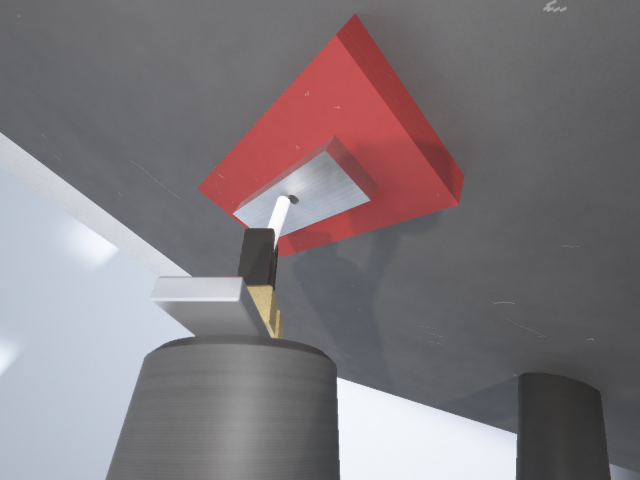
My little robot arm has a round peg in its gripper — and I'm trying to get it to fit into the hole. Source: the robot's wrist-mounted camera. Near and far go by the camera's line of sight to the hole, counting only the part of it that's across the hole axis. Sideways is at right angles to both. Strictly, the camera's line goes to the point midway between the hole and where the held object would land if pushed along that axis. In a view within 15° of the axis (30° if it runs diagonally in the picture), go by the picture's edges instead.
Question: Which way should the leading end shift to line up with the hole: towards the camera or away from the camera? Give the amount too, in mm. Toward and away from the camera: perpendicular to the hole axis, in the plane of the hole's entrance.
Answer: Towards, 3 mm

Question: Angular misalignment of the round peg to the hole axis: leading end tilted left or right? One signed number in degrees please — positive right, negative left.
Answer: -11

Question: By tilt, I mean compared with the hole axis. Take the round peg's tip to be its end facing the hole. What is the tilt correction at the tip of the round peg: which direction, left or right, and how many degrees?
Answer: Right, 11°

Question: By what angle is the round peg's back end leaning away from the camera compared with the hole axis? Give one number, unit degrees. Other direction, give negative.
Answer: 3

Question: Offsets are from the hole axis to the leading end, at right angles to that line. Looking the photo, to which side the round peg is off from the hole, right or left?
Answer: Left

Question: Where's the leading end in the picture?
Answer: (284, 198)

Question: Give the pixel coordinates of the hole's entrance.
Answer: (293, 199)

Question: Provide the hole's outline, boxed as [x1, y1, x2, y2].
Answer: [287, 194, 299, 204]

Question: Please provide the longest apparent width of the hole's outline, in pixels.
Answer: 13 px

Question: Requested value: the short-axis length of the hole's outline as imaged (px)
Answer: 8 px

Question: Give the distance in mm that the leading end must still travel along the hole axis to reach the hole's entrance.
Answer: 1 mm

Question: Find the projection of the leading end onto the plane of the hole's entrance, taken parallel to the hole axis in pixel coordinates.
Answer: (285, 197)
